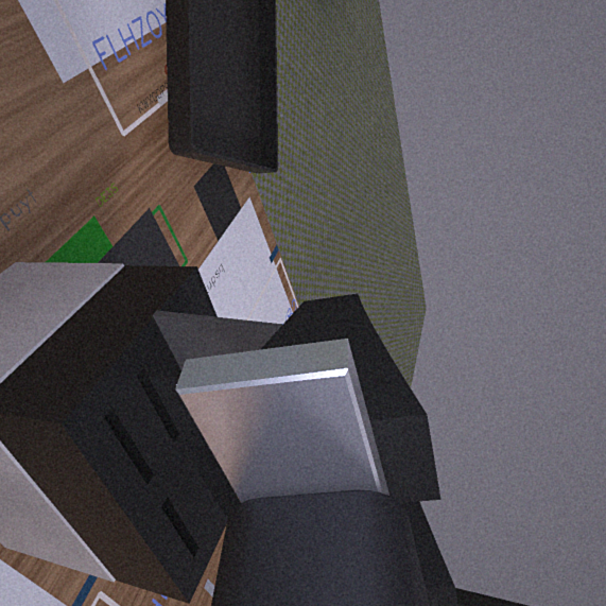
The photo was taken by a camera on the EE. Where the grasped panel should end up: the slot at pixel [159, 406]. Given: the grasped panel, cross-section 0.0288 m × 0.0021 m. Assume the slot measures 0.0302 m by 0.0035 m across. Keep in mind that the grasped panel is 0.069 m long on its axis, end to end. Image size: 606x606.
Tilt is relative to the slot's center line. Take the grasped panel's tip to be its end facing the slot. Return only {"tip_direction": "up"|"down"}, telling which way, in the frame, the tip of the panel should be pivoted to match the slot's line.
{"tip_direction": "down"}

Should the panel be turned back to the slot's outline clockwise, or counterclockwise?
clockwise

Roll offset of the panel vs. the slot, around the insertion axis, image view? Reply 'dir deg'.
ccw 3

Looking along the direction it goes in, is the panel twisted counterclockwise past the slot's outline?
Yes.

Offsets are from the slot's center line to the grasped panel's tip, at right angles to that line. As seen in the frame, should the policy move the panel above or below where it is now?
Below

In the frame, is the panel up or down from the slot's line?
It's up from the line in the frame.
